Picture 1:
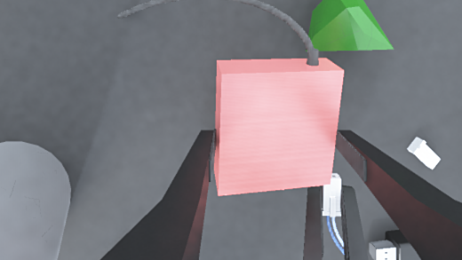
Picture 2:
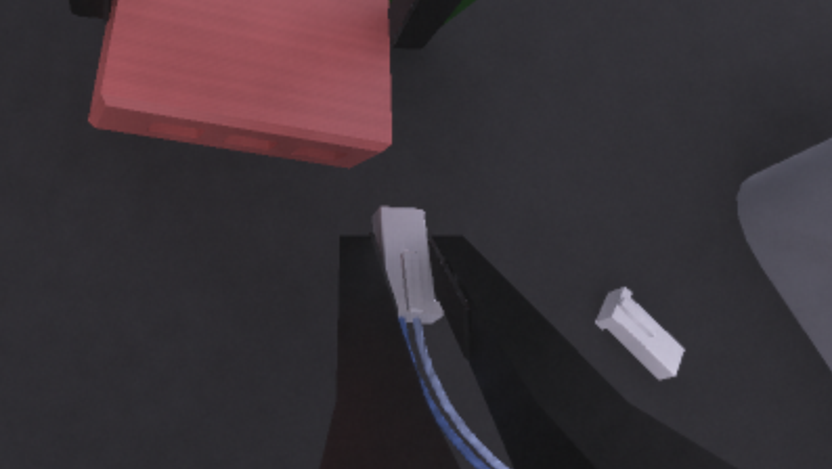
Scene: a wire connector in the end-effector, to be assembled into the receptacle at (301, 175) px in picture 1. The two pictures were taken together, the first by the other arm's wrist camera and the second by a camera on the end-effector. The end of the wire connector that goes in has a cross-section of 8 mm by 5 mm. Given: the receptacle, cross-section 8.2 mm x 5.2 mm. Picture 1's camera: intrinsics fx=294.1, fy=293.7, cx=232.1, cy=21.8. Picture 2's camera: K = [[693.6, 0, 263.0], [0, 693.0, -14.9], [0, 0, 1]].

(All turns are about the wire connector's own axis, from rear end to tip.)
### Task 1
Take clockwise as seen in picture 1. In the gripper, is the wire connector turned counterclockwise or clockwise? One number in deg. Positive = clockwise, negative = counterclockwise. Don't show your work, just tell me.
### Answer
-12.1
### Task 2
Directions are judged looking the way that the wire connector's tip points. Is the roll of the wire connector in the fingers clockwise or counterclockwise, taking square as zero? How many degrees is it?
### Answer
clockwise, 12.1°
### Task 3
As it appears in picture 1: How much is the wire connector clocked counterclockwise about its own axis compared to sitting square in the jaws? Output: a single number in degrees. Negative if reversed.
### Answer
+12.1
